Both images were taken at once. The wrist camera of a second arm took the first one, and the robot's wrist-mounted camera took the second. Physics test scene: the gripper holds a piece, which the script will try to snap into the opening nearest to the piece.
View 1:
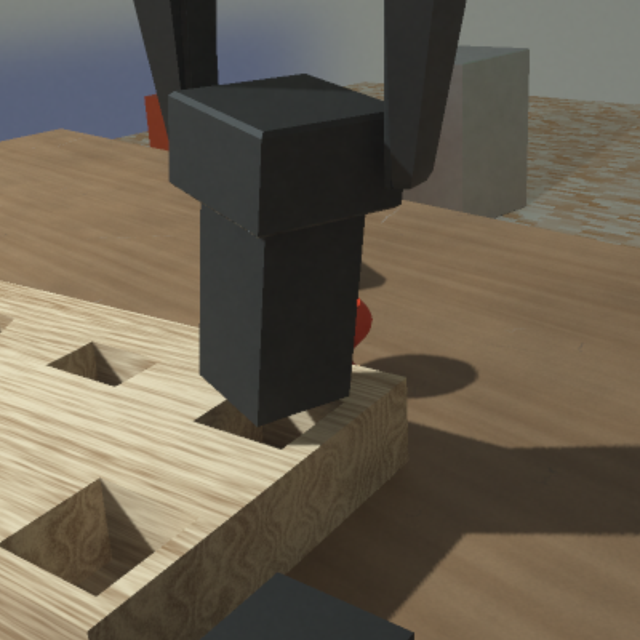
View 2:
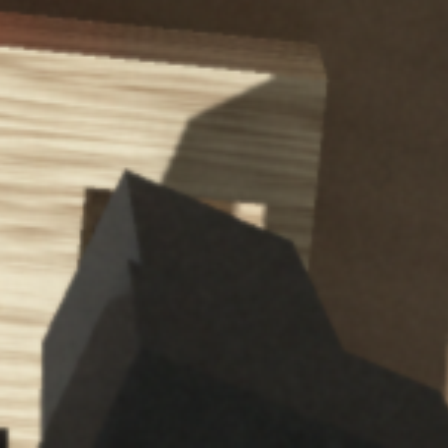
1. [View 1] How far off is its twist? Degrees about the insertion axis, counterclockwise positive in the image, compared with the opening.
-20
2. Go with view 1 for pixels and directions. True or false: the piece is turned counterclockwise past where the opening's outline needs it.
False
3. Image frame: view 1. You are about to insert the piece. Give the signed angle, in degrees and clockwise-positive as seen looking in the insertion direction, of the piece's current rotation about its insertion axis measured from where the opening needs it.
+20°
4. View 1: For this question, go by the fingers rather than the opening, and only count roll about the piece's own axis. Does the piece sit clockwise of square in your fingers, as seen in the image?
Yes
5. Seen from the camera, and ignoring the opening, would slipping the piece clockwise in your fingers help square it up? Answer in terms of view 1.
No
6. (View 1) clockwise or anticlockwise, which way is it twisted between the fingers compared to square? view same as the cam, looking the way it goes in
clockwise
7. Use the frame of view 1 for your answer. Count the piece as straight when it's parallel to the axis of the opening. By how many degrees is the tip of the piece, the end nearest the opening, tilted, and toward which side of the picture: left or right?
6° to the left
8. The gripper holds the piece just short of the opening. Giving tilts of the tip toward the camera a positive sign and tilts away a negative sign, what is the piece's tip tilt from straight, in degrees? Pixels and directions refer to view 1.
-5°
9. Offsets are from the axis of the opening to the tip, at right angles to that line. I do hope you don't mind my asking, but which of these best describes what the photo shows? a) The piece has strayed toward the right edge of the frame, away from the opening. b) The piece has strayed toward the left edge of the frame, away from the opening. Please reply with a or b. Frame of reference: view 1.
a
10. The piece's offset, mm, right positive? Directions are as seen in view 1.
1 mm
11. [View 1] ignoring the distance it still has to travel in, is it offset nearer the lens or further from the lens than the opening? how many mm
further from the lens, 1 mm
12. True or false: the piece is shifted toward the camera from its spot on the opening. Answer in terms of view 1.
False
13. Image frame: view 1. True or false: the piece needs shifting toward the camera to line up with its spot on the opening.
True
